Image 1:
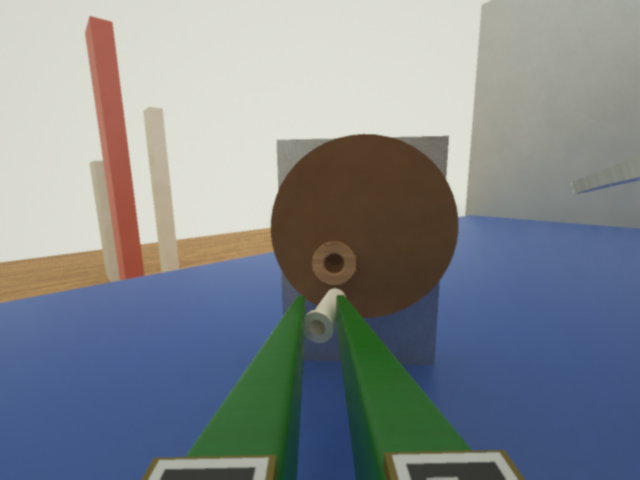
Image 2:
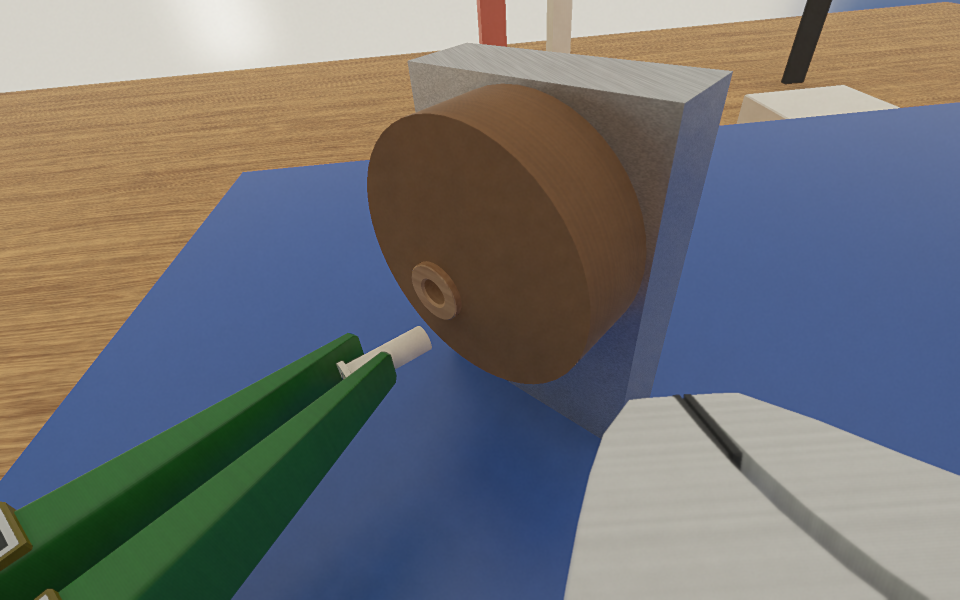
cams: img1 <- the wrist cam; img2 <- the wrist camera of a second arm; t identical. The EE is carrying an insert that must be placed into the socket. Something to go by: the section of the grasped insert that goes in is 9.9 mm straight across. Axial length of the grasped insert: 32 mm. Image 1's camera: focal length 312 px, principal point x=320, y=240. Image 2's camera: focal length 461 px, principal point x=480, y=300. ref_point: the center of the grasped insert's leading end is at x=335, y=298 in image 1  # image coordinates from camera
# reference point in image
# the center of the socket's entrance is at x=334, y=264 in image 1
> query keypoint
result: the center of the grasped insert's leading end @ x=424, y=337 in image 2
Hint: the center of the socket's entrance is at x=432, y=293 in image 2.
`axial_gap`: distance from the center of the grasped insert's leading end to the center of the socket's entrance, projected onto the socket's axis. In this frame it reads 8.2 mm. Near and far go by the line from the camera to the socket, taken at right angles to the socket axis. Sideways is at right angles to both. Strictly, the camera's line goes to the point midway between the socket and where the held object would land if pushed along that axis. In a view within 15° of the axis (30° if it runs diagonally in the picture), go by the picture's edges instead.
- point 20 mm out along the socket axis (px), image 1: x=332, y=276
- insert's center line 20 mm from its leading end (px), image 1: x=325, y=315
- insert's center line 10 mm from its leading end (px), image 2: x=400, y=350
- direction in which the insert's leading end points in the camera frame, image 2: [0.80, -0.43, 0.41]
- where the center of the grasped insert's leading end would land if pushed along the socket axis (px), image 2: x=440, y=325
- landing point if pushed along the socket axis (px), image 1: x=336, y=292
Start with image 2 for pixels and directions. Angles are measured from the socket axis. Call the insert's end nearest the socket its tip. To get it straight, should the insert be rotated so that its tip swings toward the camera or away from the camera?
Away from the camera
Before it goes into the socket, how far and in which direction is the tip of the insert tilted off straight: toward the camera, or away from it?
9° toward the camera
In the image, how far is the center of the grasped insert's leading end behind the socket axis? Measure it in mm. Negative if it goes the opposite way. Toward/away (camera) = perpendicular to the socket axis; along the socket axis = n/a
10.2
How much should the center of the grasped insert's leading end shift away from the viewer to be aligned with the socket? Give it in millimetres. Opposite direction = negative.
-10.2
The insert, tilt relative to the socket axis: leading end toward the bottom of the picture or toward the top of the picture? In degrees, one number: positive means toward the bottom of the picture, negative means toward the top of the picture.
8
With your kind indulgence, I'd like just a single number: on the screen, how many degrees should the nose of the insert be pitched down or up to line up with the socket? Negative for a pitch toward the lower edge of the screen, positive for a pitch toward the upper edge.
+8°
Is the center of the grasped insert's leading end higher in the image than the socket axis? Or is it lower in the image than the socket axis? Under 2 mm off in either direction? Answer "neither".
lower
